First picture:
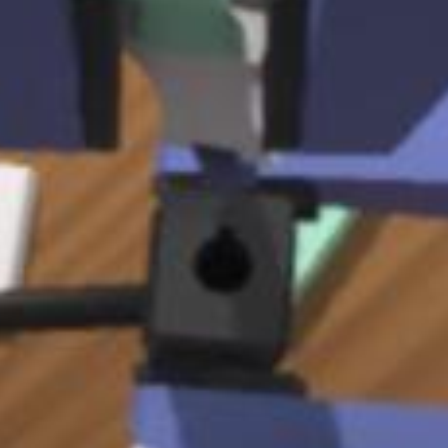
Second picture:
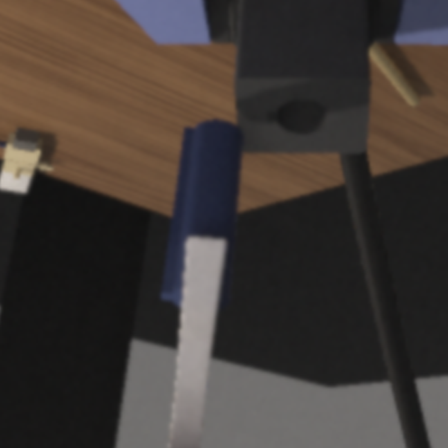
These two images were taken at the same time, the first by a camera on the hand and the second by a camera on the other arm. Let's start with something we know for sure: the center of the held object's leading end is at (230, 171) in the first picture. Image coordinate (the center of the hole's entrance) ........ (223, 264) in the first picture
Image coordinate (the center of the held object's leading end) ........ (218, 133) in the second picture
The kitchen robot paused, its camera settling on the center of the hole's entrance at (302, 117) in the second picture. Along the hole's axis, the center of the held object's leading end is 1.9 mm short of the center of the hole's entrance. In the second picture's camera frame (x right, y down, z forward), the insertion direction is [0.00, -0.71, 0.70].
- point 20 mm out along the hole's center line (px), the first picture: (228, 235)
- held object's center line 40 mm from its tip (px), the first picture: (194, 45)
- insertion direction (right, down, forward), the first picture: [-0.01, 0.18, 0.98]
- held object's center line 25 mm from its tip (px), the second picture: (189, 405)
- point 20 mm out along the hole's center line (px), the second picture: (301, 310)
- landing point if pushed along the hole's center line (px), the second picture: (219, 117)
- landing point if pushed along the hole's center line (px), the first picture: (230, 174)
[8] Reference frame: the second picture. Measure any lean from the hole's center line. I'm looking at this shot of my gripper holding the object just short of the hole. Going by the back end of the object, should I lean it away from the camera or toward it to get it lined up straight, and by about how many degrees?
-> Toward the camera, 5°
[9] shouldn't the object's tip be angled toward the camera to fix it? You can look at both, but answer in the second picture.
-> no
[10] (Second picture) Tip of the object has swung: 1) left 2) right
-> 2
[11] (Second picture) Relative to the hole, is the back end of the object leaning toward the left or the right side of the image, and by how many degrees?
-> Toward the left side, 2 degrees
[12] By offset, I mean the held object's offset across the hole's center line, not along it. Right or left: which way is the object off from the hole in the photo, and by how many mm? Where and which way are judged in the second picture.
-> Left, 8 mm
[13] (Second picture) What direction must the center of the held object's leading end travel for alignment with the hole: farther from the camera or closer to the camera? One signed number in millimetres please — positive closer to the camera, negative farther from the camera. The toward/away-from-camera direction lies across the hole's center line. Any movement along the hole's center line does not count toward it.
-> 0
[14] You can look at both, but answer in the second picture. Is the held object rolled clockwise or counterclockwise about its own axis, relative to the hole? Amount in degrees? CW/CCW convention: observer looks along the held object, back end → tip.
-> clockwise, 7°
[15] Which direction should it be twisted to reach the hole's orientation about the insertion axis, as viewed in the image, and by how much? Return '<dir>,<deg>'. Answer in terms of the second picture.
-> counterclockwise,7
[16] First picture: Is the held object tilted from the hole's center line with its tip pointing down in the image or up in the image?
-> down
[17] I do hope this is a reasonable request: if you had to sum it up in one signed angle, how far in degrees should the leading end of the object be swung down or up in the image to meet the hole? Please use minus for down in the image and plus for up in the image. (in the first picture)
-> +2°
